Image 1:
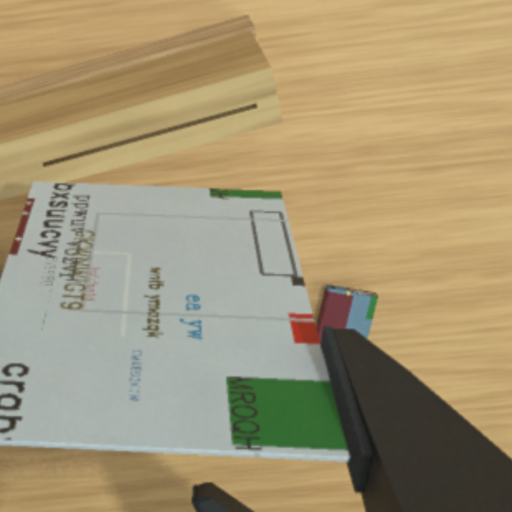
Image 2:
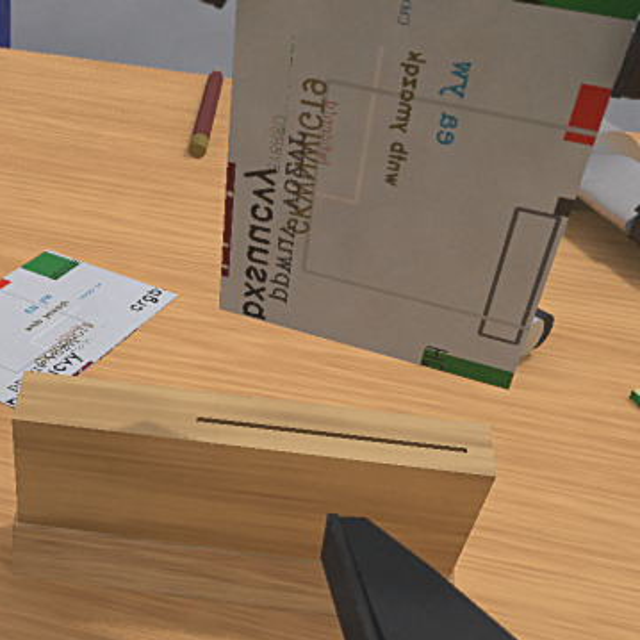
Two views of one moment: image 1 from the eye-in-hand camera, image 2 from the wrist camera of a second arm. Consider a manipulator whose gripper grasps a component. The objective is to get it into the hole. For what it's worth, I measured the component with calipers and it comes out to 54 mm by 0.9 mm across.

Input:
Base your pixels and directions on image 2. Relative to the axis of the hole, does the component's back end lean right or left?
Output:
left
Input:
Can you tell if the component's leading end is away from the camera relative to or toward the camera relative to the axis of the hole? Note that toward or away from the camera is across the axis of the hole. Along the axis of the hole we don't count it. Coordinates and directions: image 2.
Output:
toward
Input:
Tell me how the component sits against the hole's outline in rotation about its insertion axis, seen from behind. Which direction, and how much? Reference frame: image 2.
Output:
Clockwise, 17 degrees
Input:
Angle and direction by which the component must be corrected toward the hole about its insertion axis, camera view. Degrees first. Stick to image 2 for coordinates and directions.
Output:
17° counterclockwise
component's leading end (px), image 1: (156, 187)
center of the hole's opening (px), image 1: (148, 135)
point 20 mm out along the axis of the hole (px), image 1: (150, 166)
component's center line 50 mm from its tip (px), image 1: (152, 309)
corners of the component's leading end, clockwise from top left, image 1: (39, 181), (274, 190), (273, 194), (39, 185)
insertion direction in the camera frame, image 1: [0.00, -0.46, 0.89]
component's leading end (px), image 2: (357, 346)
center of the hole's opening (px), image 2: (330, 434)
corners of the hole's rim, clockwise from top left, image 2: (202, 417), (461, 447), (461, 452), (201, 421)
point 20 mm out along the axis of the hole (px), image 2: (348, 365)
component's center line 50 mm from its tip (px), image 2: (403, 107)
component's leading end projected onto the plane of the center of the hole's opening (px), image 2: (331, 443)
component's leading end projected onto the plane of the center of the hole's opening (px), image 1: (152, 144)
